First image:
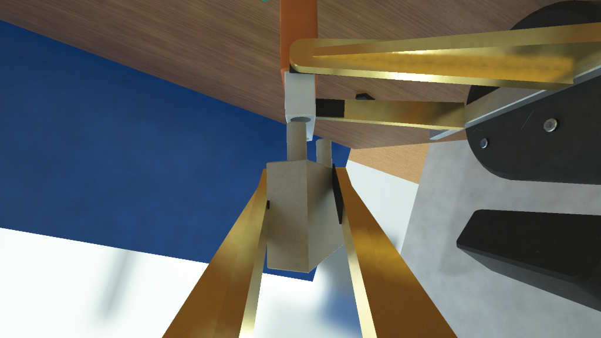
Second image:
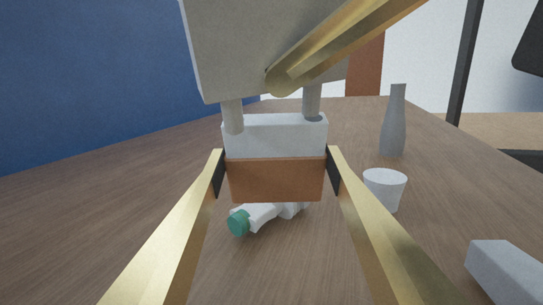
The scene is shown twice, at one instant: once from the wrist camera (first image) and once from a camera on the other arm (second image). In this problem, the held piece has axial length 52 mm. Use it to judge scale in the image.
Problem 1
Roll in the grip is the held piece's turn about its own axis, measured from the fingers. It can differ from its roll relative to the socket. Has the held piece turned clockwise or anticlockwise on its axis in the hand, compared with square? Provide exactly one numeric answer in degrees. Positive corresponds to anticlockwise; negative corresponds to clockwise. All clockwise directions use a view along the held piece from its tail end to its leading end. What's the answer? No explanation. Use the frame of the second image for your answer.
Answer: 22
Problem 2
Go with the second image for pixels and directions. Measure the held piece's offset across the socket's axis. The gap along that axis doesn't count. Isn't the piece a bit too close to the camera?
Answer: Yes
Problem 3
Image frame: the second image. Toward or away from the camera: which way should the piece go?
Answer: Away from the camera
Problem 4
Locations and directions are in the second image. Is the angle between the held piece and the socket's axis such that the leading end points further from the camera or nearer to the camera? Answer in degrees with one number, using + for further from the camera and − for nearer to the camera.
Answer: 0
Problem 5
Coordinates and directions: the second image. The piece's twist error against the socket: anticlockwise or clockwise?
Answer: The twist error is anticlockwise.
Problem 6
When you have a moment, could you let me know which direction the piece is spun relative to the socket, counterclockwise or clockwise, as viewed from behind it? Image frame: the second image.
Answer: Counterclockwise
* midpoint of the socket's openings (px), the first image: (301, 130)
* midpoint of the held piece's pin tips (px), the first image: (311, 132)
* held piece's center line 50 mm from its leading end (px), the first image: (314, 247)
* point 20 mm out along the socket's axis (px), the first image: (302, 175)
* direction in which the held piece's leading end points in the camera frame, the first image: [-0.02, -0.99, 0.10]
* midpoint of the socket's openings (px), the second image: (274, 118)
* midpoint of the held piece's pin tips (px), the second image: (274, 122)
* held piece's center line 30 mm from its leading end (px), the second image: (273, 41)
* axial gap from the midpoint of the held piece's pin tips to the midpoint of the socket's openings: 0.9 mm
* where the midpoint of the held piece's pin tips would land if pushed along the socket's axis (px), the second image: (274, 124)
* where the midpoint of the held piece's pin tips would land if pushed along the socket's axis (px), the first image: (311, 130)
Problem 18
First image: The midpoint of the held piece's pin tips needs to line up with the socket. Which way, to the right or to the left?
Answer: left
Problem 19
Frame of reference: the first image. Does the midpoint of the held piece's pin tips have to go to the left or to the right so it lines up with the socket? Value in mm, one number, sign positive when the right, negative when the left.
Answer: -4.7
